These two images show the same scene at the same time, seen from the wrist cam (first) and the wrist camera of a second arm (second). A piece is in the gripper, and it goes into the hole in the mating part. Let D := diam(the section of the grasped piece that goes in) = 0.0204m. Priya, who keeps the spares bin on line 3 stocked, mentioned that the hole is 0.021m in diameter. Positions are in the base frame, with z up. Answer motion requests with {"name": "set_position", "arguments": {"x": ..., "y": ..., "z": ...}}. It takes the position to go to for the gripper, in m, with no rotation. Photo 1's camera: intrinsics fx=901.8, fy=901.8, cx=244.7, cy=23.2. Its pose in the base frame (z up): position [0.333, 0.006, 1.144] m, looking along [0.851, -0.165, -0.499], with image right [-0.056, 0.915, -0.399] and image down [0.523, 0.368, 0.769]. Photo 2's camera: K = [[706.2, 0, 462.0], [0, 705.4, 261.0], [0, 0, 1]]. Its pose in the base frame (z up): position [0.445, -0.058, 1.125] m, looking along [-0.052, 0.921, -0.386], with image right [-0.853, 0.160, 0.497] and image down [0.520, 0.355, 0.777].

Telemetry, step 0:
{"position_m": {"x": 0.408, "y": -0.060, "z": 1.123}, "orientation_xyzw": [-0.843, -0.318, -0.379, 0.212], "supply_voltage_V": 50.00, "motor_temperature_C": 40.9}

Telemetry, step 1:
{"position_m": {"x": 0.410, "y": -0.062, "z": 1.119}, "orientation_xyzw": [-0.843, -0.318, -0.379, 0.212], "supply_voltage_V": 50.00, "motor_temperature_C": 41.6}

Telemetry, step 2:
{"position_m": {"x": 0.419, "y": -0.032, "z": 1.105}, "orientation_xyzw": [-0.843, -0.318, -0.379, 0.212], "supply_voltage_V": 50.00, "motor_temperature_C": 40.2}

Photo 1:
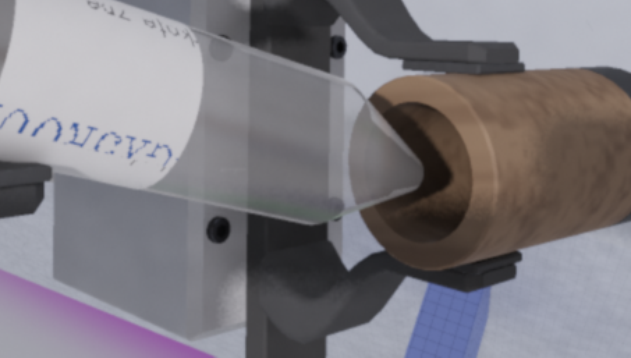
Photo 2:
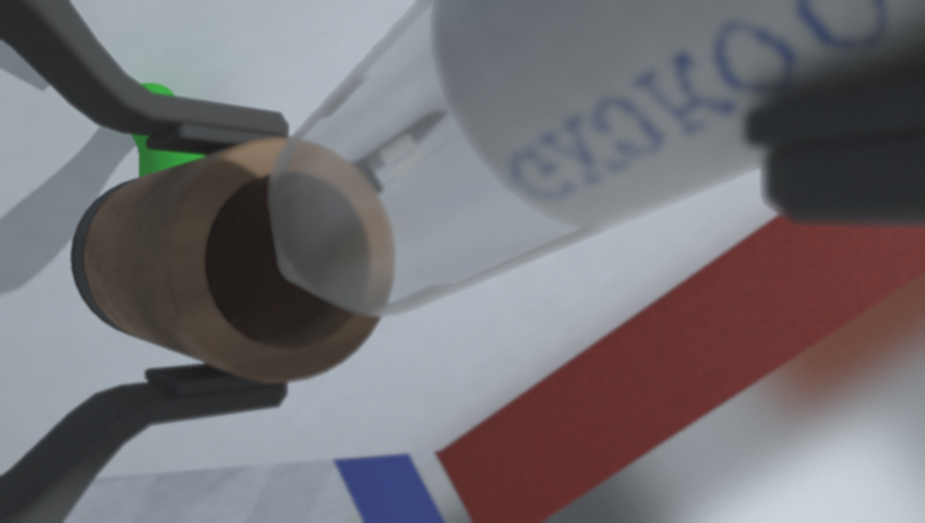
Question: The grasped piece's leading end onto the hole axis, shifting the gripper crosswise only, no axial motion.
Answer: {"name": "set_position", "arguments": {"x": 0.419, "y": -0.032, "z": 1.105}}
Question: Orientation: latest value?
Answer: [-0.843, -0.318, -0.379, 0.212]
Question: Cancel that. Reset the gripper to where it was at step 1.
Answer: {"name": "set_position", "arguments": {"x": 0.410, "y": -0.062, "z": 1.119}}
